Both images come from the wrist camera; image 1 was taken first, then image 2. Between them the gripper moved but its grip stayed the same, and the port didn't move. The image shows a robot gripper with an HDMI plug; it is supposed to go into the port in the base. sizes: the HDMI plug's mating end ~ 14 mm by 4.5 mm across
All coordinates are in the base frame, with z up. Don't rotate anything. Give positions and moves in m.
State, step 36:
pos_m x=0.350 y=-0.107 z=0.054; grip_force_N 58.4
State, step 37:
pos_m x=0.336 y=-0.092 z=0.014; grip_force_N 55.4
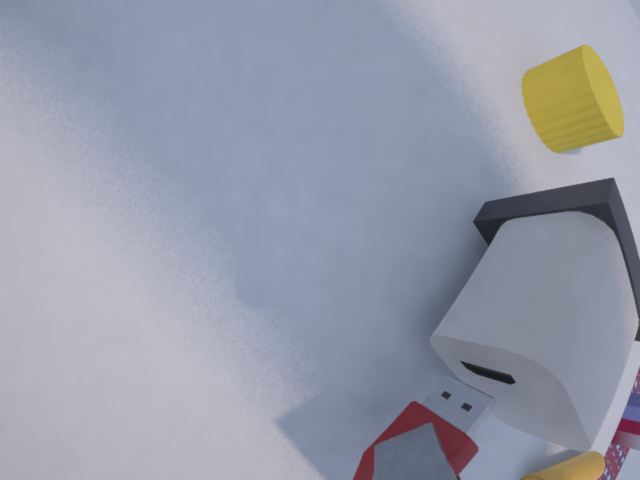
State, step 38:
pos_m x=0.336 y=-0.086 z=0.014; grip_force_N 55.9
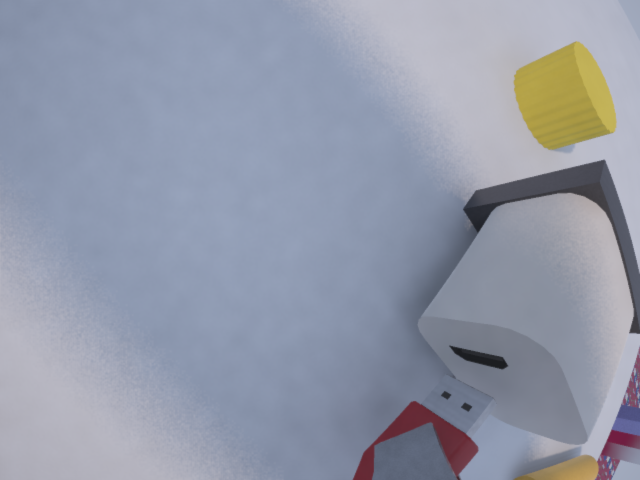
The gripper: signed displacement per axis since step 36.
x=-0.014 y=0.021 z=-0.040
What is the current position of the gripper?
x=0.336 y=-0.086 z=0.014
